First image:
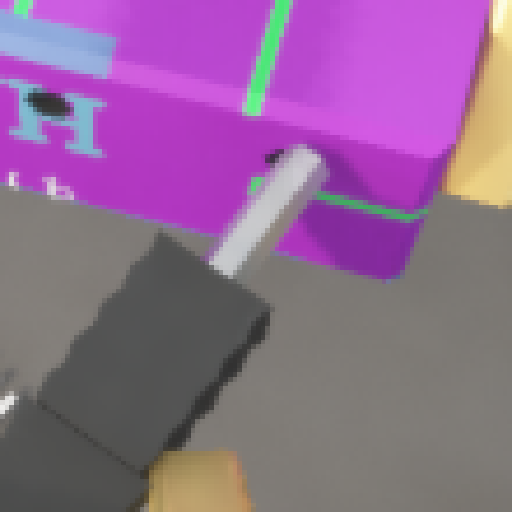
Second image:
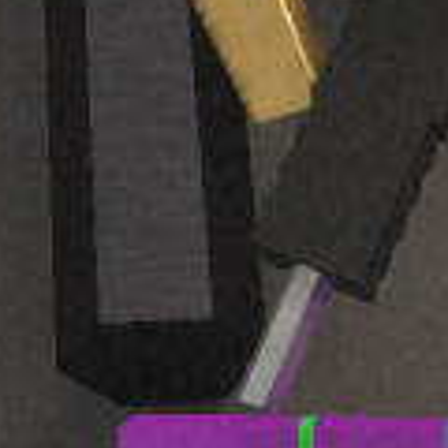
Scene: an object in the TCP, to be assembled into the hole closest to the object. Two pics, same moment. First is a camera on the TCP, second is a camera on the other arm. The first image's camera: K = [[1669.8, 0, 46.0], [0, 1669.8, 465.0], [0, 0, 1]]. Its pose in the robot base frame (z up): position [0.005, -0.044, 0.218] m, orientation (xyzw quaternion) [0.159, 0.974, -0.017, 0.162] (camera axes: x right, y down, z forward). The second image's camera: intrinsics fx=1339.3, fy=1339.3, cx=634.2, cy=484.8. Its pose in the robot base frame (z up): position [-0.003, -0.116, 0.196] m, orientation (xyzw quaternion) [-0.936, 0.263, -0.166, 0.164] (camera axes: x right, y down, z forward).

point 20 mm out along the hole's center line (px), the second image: [283, 179]
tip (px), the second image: [255, 407]
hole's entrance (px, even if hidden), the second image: [280, 418]
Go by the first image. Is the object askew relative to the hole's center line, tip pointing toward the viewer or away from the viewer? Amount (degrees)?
7.0° toward
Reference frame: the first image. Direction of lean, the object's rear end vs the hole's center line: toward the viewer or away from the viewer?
away
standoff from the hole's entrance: 0.08 cm
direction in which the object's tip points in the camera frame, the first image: [0.60, -0.78, 0.15]
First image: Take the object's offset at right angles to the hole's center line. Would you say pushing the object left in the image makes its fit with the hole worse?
No
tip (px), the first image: [309, 159]
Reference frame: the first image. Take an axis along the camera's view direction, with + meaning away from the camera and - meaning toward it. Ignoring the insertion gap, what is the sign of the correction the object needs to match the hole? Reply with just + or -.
+
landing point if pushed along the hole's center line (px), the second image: [255, 416]
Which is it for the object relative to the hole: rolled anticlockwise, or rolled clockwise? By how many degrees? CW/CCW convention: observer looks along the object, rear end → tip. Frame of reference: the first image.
Hard to tell from this view: probably between 27.0° clockwise and 16.0° anticlockwise. A closer look or another angle would help.
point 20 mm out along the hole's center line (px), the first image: [222, 400]
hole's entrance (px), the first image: [289, 164]
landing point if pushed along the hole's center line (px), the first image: [312, 150]
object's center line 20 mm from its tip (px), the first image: [148, 369]
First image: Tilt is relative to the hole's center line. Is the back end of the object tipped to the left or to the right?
left
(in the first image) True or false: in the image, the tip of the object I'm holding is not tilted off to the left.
True
